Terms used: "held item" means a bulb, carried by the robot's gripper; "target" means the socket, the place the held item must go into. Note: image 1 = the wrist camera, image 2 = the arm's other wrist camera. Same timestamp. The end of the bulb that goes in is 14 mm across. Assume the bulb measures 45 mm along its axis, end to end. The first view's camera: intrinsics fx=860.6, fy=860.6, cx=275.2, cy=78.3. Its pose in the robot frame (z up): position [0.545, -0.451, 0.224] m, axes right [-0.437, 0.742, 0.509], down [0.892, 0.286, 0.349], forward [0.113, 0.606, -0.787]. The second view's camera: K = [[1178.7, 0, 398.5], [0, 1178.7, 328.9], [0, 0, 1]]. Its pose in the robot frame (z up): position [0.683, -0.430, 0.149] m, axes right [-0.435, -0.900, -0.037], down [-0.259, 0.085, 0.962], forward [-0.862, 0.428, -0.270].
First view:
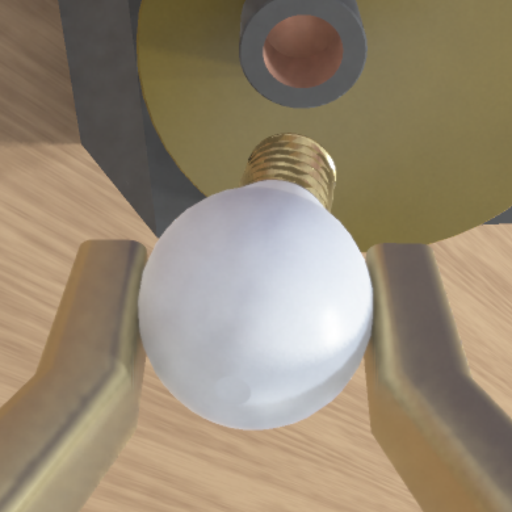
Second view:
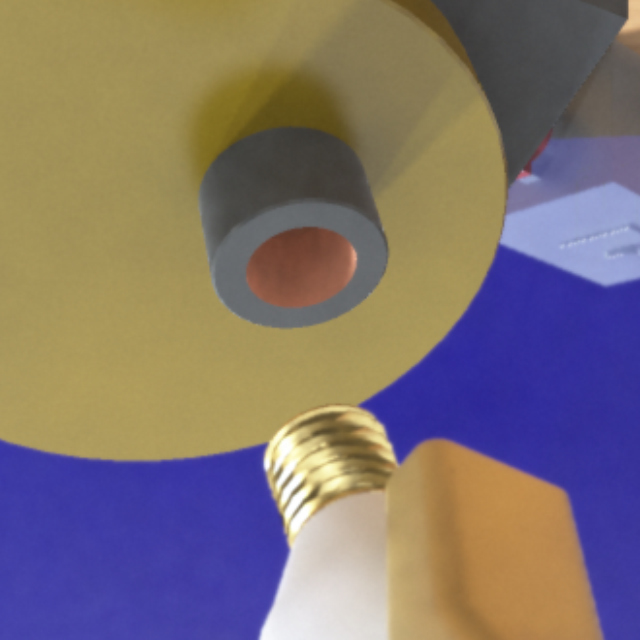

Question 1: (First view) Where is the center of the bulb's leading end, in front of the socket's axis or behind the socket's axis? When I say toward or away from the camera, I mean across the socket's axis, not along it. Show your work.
The first view: leading end at x=292, y=170, socket at x=303, y=52
The second view: leading end at x=323, y=447, socket at x=301, y=268
Let g be the gap along the axis, d the offset away from the first view's camera, and s the offset to the right in the first view
s ≈ -3.3 mm
In the first view it looks 17.7 mm out along the axis: 0.4 g + 0.92 d + 0.02 s = 17.7
In the second view it looks 19.8 mm out along the axis: 0.71 g - 0.38 d + 0.59 s = 19.8
Solving: g = 33.2 mm, d = 4.9 mm
So: behind
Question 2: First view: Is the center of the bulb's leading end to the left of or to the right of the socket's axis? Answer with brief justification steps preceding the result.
Leading end at x=292, y=170, socket at x=303, y=52
Gap along the axis ≈ 33.2 mm
Pushed straight in, it lands at x=287, y=77
Its miss has a component of 17.7 px to the left
Scale that way ≈ 5.38 px/mm
Offset = 17.7 / 5.38 = 3.3 mm
So: left
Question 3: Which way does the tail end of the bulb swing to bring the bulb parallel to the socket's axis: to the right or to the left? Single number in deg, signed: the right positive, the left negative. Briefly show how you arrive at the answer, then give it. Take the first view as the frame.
Leading end at x=292, y=170
30 mm back along its center line: x=257, y=299
If it were straight, that would be at x=298, y=300
The difference has a component of 41.4 px to the left
At about 8.25 px/mm, that's 41.4 / 8.25 = 5.0 mm
Its tail end leans asin(5.0 / 30) = 10° that way, so its leading end points to the right
So: +10
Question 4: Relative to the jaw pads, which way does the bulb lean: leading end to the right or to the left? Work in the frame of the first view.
right
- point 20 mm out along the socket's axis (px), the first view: x=307, y=101
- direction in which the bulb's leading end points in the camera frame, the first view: [0.16, -0.43, 0.89]
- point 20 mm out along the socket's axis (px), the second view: x=329, y=382
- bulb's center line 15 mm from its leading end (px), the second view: x=361, y=548
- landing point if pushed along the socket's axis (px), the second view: x=276, y=244
